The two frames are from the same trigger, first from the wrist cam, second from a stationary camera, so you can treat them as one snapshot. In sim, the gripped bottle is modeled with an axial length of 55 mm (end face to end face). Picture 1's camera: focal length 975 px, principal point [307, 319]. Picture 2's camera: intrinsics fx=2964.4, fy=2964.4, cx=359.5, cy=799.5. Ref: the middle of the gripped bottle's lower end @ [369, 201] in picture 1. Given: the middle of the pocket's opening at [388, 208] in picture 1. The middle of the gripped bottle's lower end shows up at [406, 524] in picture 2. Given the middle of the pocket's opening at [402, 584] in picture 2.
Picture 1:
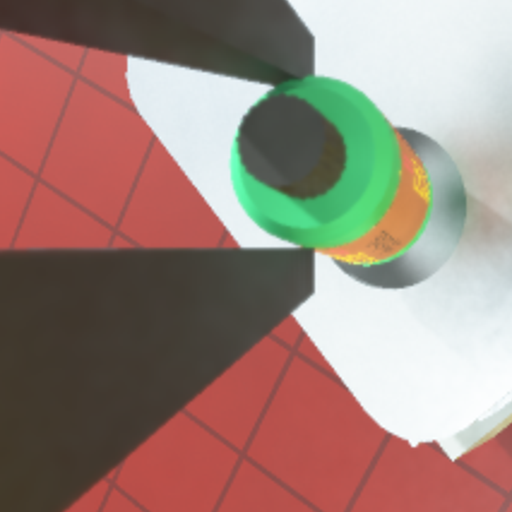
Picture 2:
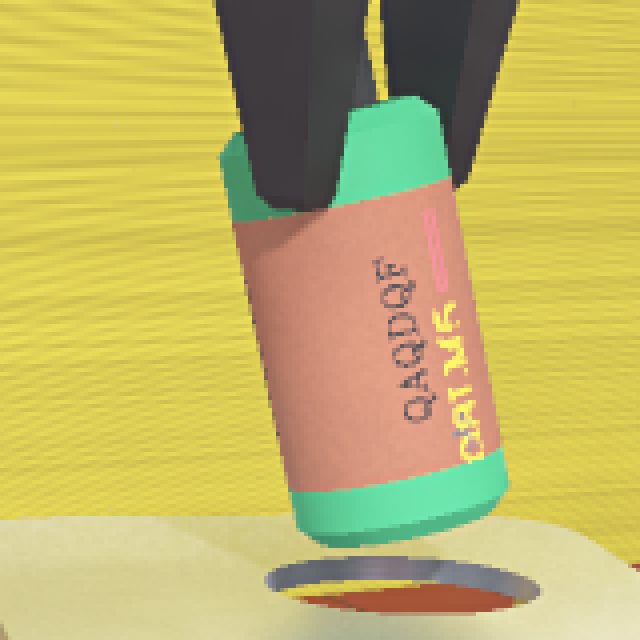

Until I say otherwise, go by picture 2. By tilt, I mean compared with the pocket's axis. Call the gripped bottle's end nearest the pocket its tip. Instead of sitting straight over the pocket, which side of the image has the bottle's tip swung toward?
Right

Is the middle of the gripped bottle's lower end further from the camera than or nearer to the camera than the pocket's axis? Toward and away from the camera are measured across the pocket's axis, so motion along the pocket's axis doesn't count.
nearer
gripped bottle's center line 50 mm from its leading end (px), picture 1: [292, 148]
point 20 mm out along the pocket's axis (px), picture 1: [341, 204]
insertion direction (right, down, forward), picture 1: [0.47, -0.07, 0.88]
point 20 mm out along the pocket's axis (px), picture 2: [410, 398]
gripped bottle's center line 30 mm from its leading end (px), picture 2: [350, 243]
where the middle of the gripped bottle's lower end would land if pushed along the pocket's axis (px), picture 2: [404, 586]
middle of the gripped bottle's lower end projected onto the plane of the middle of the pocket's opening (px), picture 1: [384, 202]
